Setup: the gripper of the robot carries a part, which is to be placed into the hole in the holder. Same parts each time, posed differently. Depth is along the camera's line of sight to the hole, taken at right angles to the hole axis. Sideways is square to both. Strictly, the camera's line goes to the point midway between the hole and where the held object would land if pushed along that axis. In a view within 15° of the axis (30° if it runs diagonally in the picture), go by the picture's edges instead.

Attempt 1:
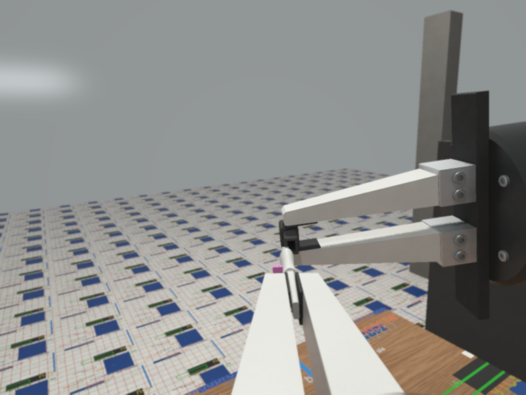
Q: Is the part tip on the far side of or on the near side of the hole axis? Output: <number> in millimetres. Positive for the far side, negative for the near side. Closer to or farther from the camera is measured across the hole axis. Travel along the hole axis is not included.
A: 2

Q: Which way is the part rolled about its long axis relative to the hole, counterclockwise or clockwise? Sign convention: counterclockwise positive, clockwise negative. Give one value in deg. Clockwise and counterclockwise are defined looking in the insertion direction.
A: -1

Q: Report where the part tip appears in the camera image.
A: [285, 251]

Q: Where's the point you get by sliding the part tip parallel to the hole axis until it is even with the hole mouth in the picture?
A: [285, 251]

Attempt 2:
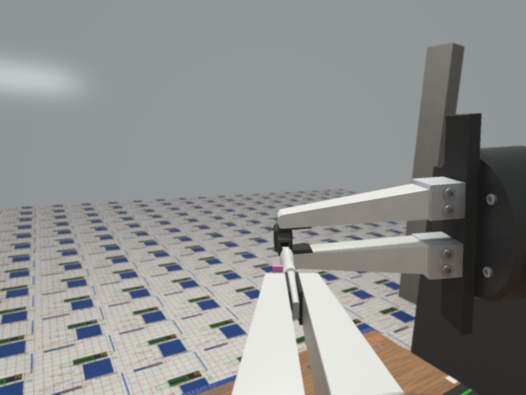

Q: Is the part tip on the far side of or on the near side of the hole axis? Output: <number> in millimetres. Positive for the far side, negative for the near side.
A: 0

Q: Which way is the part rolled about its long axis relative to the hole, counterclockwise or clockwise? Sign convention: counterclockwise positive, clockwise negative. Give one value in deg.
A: 0

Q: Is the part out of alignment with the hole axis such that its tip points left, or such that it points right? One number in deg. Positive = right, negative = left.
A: 0

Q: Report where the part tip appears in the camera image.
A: [285, 251]

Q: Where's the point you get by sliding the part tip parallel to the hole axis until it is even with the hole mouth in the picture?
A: [284, 248]

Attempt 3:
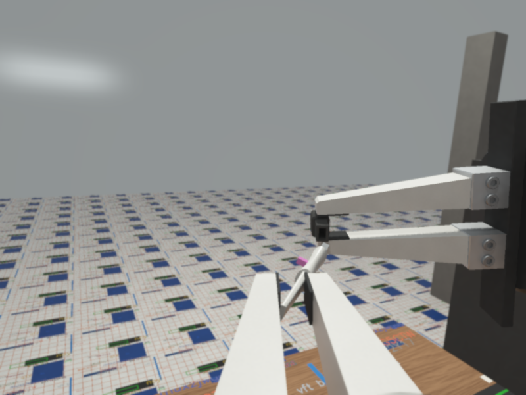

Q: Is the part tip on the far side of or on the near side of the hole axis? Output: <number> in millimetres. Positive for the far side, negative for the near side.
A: 2

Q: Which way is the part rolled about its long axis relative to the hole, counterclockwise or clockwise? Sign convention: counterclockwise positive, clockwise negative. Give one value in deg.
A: -19

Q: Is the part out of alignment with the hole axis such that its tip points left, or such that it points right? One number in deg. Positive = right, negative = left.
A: 20

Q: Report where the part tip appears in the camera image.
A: [324, 248]

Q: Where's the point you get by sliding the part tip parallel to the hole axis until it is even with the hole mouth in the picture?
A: [322, 238]

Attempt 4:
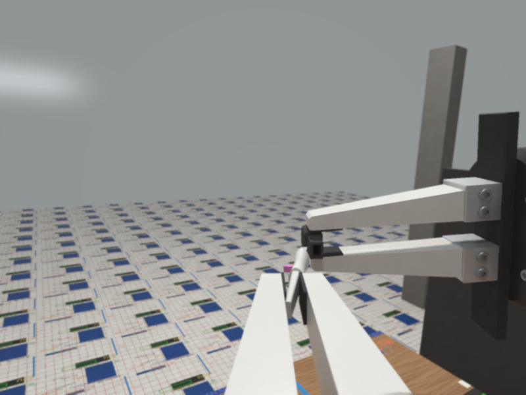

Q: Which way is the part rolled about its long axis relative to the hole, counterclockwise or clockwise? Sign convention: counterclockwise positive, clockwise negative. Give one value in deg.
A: 3

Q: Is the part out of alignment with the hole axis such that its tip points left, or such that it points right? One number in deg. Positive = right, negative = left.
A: 11

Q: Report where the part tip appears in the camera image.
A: [304, 252]

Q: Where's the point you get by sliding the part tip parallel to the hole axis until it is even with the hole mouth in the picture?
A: [304, 252]

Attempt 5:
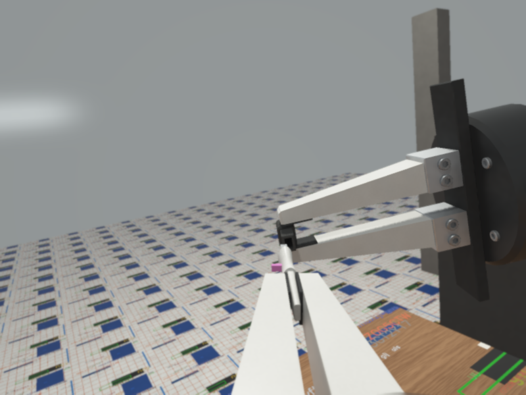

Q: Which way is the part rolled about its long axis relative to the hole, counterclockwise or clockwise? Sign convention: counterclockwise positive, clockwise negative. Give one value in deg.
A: -9

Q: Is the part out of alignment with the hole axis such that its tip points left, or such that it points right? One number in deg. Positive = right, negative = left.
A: -1

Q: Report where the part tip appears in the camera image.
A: [283, 249]

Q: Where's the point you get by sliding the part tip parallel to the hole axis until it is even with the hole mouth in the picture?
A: [282, 244]

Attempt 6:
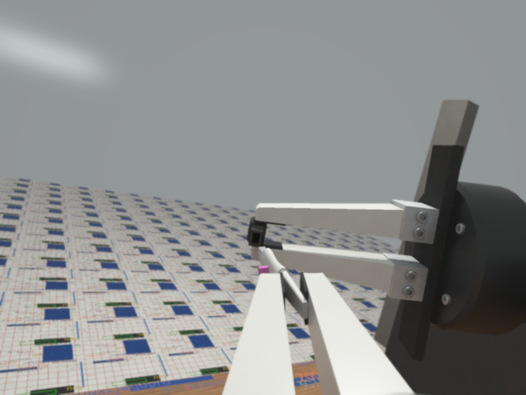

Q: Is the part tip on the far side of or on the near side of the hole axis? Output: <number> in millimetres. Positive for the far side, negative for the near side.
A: 3

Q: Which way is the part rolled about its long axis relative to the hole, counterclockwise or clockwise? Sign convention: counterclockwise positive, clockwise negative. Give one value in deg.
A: 11

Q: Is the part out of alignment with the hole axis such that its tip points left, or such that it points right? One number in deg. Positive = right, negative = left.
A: -17

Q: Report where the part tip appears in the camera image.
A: [261, 251]

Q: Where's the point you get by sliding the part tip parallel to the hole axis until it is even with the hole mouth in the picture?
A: [262, 245]

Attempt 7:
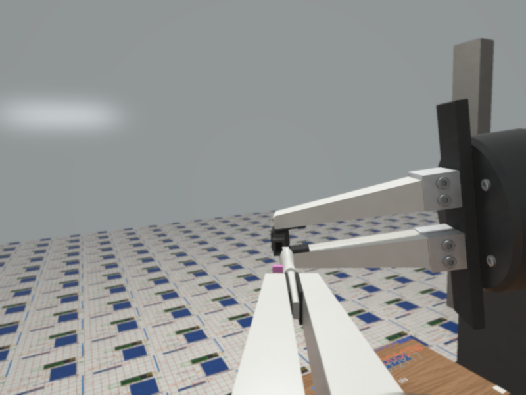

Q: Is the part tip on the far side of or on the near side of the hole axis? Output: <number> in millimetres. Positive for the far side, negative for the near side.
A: -1

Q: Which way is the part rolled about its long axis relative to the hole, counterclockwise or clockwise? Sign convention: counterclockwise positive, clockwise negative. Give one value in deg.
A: -5

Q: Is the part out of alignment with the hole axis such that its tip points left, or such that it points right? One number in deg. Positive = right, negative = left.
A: -5

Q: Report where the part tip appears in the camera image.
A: [285, 251]

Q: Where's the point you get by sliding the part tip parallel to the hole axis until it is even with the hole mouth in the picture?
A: [285, 246]

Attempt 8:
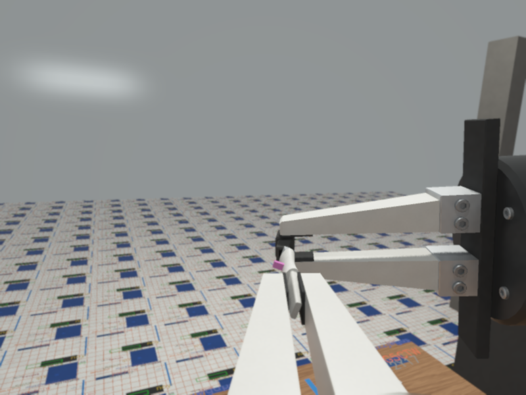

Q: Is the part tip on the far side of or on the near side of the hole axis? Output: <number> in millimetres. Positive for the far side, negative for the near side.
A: -3

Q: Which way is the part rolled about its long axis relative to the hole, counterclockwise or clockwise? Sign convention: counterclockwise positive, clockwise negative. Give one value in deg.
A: -20

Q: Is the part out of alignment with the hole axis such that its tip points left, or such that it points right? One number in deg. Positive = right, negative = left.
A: -8

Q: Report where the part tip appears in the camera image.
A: [285, 251]

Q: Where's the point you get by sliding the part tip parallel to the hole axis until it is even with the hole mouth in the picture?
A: [285, 250]
